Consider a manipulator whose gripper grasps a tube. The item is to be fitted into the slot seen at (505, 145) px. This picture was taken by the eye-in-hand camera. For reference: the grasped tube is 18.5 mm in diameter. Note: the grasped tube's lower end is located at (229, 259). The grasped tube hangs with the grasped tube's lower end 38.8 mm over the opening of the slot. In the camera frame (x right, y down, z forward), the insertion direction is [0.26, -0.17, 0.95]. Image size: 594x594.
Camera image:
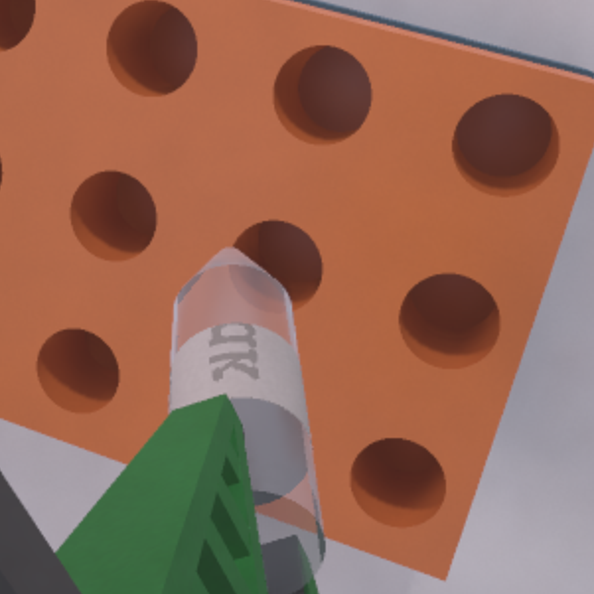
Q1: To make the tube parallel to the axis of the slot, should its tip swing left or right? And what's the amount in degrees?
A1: Right, 15°

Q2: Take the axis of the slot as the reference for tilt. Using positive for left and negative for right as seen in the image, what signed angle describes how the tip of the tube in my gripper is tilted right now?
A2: 15°
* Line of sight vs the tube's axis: 32°
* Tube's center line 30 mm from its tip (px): (235, 369)

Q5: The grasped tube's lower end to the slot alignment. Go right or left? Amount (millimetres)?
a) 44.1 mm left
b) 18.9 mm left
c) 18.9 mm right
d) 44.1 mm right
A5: d

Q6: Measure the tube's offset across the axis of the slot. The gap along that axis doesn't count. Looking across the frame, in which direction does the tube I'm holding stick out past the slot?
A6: To the left.
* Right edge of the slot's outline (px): (559, 147)

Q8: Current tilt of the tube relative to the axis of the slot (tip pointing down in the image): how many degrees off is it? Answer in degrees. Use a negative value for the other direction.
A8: -19
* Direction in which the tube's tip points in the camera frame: [-0.01, -0.49, 0.87]
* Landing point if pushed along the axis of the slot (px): (275, 219)
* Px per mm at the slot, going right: 5.5

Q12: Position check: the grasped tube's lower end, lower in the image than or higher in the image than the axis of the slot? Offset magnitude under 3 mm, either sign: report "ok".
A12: Lower

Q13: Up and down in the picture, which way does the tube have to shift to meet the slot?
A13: Up
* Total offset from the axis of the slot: 47.0 mm
